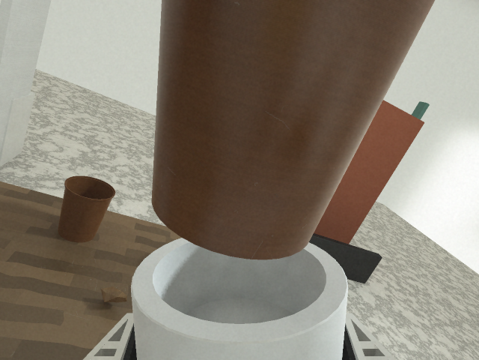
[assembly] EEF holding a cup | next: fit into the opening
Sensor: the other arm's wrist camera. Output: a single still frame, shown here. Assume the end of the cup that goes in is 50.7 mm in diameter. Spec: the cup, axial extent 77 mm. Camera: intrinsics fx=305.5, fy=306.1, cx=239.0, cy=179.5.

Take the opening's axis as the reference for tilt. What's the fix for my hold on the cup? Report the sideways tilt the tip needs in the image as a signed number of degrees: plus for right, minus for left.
13.9°
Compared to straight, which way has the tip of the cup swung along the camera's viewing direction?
Away from the camera
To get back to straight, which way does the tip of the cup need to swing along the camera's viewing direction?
Toward the camera
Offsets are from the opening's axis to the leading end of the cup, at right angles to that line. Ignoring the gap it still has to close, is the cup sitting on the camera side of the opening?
Yes
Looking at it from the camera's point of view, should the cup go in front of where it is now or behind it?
behind
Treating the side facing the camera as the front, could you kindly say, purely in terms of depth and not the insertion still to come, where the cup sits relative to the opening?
In front of it
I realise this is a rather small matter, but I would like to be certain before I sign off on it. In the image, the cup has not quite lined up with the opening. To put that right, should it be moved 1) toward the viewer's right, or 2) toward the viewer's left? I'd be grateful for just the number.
1
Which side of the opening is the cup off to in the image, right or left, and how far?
Left, 1.9 mm
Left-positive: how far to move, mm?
-1.9 mm
